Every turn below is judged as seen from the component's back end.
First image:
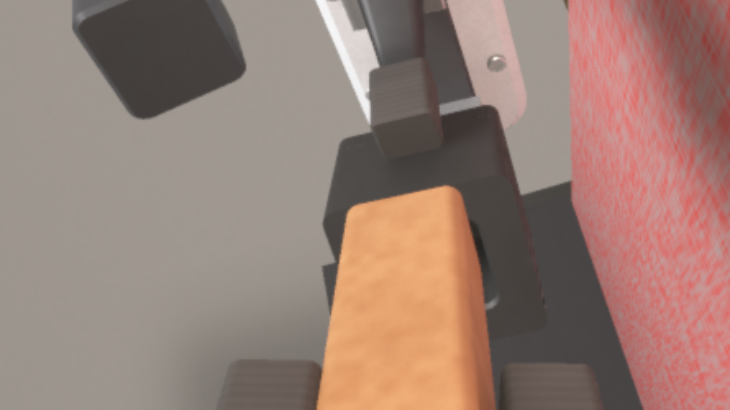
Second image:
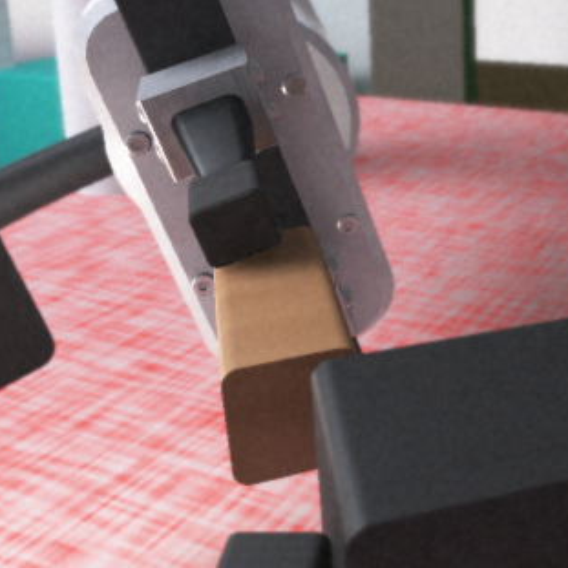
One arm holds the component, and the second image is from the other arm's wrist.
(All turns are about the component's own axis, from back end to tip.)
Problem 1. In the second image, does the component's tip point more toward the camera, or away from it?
toward
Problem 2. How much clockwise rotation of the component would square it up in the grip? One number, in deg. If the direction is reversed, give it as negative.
+14.7
